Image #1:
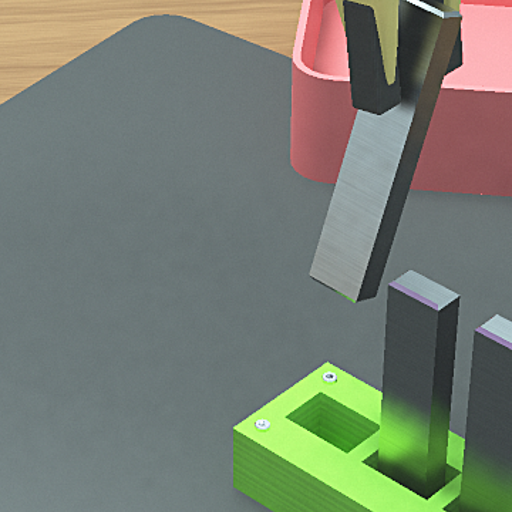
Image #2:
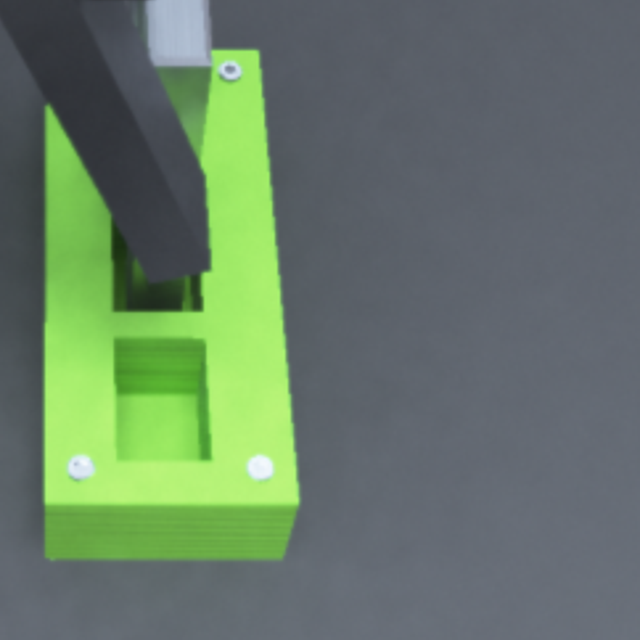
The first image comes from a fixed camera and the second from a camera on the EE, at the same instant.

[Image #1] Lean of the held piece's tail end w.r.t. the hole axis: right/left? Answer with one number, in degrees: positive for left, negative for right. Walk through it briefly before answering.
Bottom at x=341, y=289
50 mm back along its center line: x=396, y=107
If it were straight, that would be at x=348, y=122
The difference has a component of 48.4 px right
At about 4.11 px/mm, that's 48.4 / 4.11 = 11.8 mm
Its tail end leans asin(11.8 / 50) = 14° that way, so its bottom points left
Answer: -14
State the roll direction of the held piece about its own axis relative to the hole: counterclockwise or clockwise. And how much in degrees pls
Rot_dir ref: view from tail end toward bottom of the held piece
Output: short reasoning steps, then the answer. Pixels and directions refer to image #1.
Across its bottom, its midline runs from x=320, y=277 to x=362, y=300
Matched to the hole, that would run from x=320, y=277 to x=362, y=300
So it's rolled about 0°
Answer: 0°
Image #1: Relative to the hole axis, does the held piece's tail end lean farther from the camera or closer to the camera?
Farther
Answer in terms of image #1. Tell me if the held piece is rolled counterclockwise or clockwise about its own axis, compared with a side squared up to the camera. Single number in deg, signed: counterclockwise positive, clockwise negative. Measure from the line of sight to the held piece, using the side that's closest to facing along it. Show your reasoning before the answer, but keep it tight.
Across its bottom, its midline runs from x=320, y=277 to x=362, y=300
Square to the camera, that would run from x=315, y=281 to x=367, y=297
So it's rolled about 32° clockwise
Answer: -32
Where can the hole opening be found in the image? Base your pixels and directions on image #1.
x=333, y=422
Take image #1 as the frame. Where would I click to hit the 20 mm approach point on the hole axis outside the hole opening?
x=335, y=363
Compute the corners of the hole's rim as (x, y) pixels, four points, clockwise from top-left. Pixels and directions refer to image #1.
x=284, y=417, x=320, y=391, x=383, y=427, x=347, y=453
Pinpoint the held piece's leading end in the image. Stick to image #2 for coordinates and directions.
x=180, y=232
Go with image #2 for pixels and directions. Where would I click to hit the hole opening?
x=161, y=398
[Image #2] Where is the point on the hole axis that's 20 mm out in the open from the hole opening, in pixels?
x=169, y=332
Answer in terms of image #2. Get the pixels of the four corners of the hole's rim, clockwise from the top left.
x=113, y=337, x=205, y=337, x=212, y=461, x=115, y=461
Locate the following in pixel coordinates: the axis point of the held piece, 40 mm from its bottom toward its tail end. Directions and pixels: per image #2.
x=82, y=42
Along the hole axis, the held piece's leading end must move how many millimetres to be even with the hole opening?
44.6 mm
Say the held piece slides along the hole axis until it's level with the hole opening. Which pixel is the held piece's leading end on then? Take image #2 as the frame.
x=161, y=393
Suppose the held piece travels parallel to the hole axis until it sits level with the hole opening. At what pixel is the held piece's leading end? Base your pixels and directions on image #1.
x=335, y=423
